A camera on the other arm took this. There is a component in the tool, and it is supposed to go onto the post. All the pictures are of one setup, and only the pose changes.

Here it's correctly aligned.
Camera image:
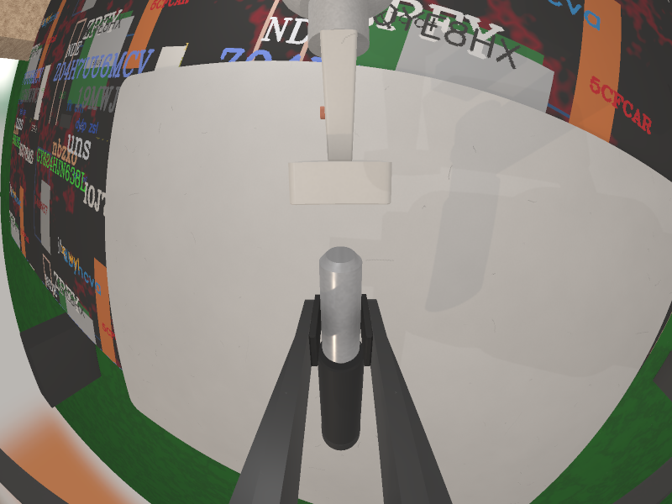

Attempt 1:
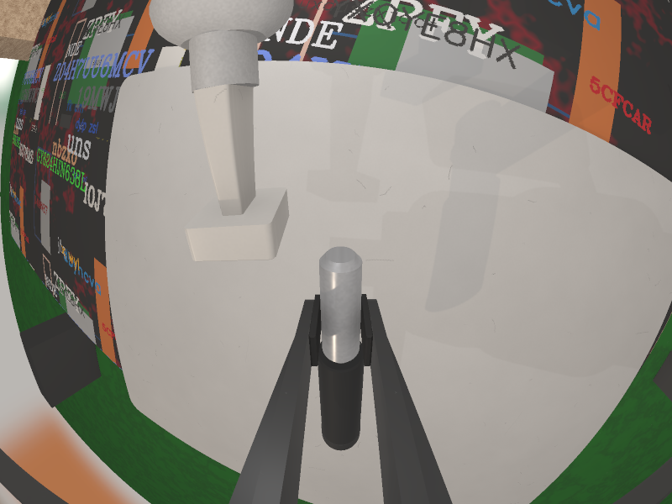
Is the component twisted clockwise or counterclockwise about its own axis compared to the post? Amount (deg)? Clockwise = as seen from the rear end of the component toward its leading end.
1.6° counterclockwise
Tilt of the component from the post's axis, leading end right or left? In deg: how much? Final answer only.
2.5° right

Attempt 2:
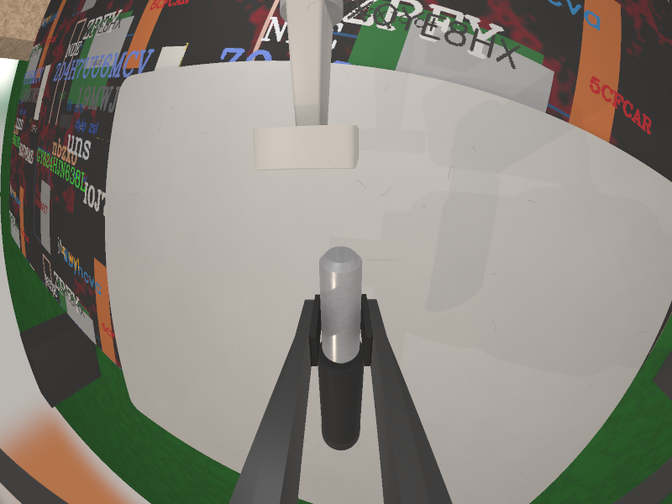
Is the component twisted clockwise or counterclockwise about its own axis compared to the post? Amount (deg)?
4.9° clockwise

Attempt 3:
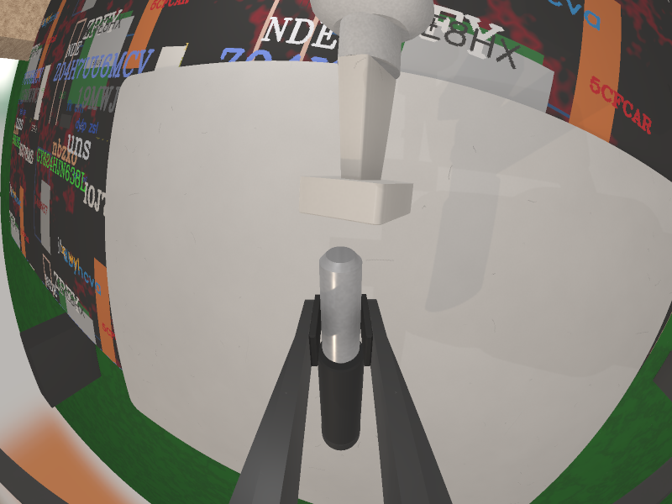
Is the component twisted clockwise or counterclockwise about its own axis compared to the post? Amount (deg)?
28.5° clockwise
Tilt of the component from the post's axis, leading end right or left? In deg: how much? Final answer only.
4.3° left

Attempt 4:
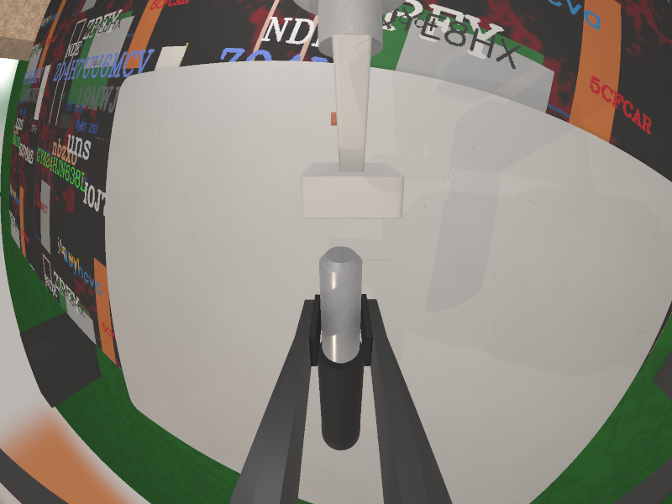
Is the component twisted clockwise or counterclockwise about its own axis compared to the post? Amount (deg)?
0.2° clockwise
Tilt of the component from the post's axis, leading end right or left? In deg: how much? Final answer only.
0.4° left

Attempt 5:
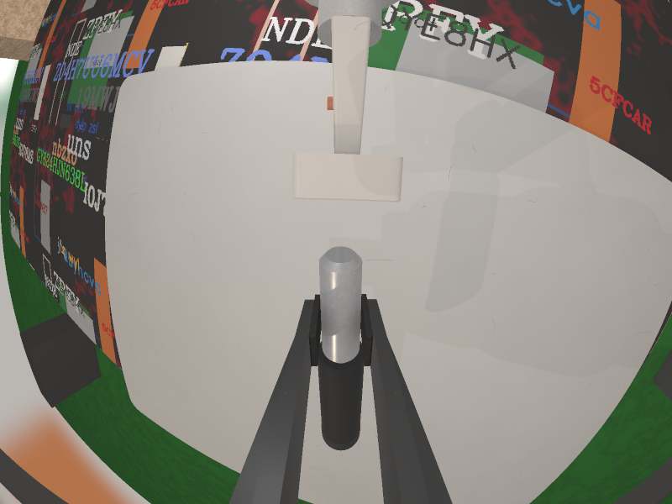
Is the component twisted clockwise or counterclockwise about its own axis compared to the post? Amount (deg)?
0.4° counterclockwise
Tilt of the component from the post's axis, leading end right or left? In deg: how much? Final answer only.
2.1° left

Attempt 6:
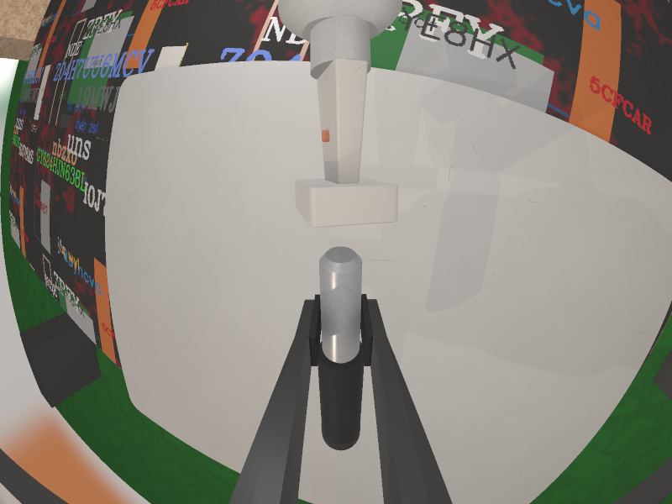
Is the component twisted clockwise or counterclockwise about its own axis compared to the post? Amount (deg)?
15.9° counterclockwise
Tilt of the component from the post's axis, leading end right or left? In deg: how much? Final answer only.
0.0°

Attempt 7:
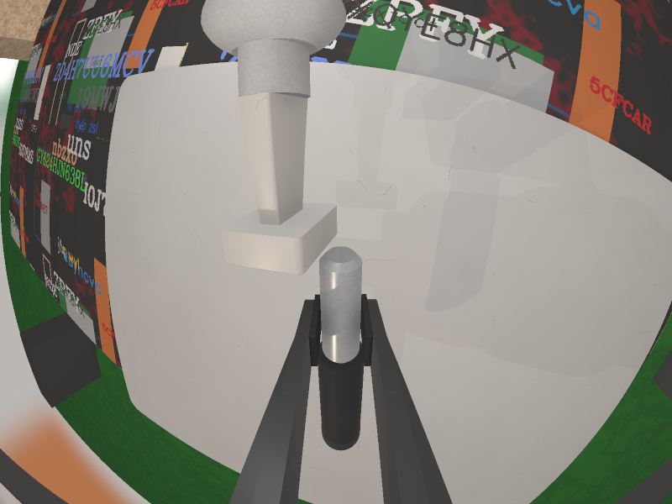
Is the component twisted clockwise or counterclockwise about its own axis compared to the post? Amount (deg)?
16.4° clockwise
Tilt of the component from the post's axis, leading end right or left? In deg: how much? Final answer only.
0.9° right
